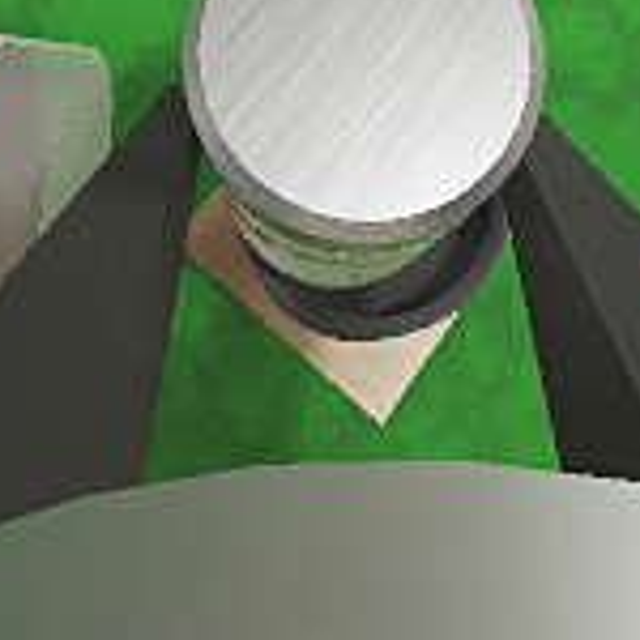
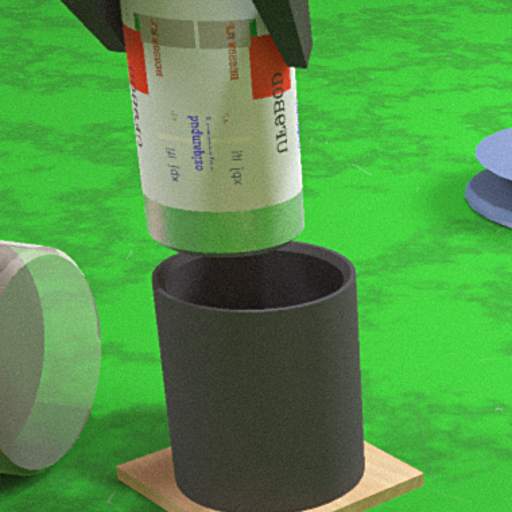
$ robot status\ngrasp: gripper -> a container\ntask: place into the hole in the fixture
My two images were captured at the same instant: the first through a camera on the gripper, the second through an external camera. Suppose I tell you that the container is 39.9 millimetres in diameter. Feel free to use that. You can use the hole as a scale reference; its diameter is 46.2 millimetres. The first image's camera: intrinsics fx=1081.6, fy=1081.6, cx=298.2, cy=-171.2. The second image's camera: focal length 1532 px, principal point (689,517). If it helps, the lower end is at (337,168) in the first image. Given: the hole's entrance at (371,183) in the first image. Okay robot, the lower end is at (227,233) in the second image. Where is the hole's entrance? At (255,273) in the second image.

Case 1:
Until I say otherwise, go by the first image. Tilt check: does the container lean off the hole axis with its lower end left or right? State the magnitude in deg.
0.0°
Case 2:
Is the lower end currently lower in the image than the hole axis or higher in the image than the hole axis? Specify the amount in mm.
higher, 1.1 mm
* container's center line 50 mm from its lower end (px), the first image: (349,112)
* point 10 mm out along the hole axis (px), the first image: (375,175)
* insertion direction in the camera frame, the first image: [0.00, 0.44, 0.90]
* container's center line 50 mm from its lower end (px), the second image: (210,40)
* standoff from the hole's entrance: 10.4 mm
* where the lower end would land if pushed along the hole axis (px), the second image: (230,270)
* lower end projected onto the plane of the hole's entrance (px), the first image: (335,177)
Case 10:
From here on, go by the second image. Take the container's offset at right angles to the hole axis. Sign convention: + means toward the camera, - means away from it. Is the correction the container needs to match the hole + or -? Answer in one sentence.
The correction is +.
